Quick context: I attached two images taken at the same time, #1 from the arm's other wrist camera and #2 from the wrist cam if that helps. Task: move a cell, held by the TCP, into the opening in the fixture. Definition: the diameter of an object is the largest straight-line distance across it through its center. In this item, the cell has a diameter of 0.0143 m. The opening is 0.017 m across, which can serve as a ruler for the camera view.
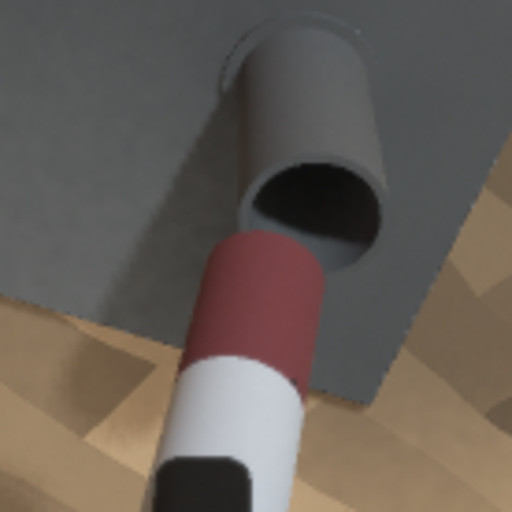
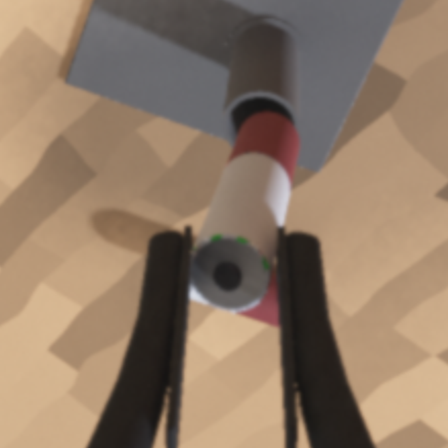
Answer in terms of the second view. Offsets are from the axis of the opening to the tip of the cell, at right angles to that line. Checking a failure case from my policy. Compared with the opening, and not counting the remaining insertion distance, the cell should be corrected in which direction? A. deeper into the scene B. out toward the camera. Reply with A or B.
A

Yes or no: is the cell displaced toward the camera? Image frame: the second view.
Yes

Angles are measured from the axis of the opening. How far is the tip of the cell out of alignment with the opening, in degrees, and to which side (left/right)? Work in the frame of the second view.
6.7 degrees, right

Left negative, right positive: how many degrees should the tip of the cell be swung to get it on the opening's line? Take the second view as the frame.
-6.7°

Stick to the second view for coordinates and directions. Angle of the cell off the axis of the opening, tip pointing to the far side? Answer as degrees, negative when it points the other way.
9.5

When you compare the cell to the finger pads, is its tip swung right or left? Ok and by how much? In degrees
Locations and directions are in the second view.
Right, 9.9°

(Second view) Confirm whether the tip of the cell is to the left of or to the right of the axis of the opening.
Right

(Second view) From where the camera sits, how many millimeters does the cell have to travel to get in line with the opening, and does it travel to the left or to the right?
2 mm, to the left
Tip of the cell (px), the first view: (265, 275)
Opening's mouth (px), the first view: (315, 219)
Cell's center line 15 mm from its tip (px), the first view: (245, 368)
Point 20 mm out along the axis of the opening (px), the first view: (324, 317)
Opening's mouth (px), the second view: (260, 125)
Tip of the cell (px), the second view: (269, 141)
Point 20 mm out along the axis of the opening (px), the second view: (257, 178)
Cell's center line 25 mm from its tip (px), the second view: (251, 197)
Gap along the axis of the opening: 1.6 cm
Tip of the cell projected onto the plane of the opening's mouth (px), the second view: (271, 102)
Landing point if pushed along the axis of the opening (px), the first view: (262, 202)
